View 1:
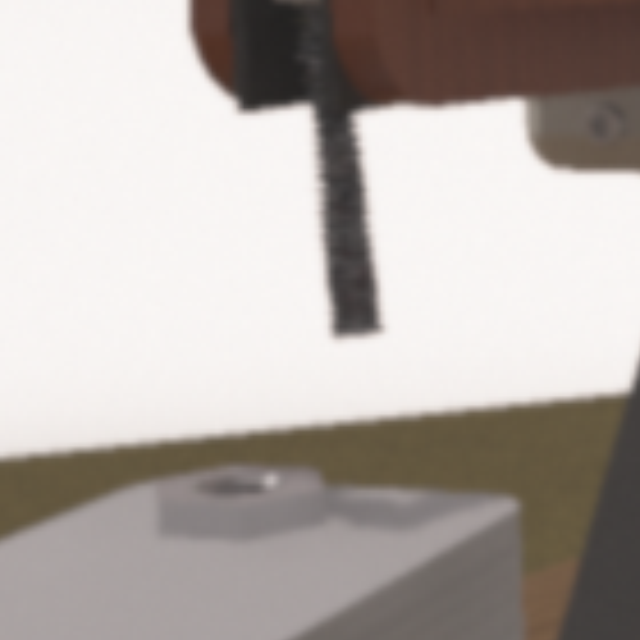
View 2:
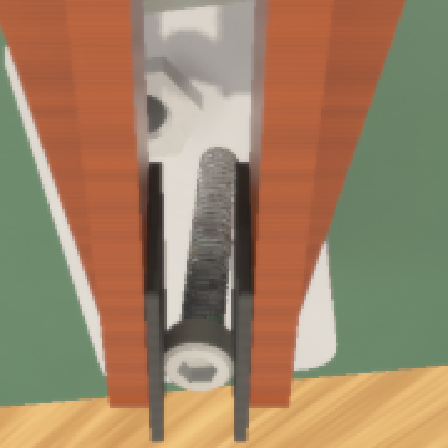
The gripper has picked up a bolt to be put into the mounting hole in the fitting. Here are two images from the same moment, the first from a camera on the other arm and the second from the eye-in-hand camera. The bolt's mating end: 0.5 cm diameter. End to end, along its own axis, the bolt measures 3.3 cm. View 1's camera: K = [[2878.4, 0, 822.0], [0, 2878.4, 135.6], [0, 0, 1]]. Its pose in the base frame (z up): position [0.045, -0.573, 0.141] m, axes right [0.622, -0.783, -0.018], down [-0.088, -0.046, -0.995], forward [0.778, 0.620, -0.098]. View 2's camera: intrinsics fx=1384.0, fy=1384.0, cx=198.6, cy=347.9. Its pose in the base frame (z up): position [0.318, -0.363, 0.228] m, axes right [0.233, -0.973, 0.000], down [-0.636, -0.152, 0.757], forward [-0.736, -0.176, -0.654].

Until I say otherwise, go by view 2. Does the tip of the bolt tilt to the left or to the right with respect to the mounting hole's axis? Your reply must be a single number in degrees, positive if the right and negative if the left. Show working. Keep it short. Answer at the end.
Tip at x=219, y=161
30 mm back along its center line: x=199, y=349
If it were straight, that would be at x=222, y=348
The difference has a component of 22.3 px to the left
At about 9.32 px/mm, that's 22.3 / 9.32 = 2.4 mm
Its tail end leans asin(2.4 / 30) = 5° that way, so its tip points to the right
Answer: 5
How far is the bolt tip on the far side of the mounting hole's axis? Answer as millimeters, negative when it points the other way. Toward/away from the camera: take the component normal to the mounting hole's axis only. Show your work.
View 2: tip at x=219, y=161, mounting hole at x=141, y=118
View 1: tip at x=357, y=335, mounting hole at x=239, y=484
Let g be the gap along the axis, d the offset away from view 2's camera, and s the offset to the right in view 2
s ≈ 9.8 mm
In view 2 it looks 4.7 mm out along the axis: 0.64 g + 0.77 d - 0.03 s = 4.7
In view 1 it looks 12.0 mm out along the axis: 0.98 g - 0.16 d - 0.13 s = 12.0
Solving: g = 12.9 mm, d = -4.2 mm
Answer: -4.2
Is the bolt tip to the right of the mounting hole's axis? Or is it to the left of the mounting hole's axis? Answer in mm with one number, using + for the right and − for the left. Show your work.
Tip at x=219, y=161, mounting hole at x=141, y=118
Gap along the axis ≈ 12.9 mm
Pushed straight in, it lands at x=218, y=93
Its miss has a component of 76.4 px to the right
Scale that way ≈ 7.78 px/mm
Offset = 76.4 / 7.78 = 9.8 mm
Answer: 9.8
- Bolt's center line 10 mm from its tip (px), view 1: x=344, y=218
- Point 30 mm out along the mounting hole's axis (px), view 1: x=225, y=135
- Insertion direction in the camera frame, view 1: [0.02, 1.00, 0.10]
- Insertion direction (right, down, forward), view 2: [0.00, -0.76, 0.65]
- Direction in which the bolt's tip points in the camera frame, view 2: [0.08, -0.76, 0.64]
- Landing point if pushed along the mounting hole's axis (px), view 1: x=362, y=484
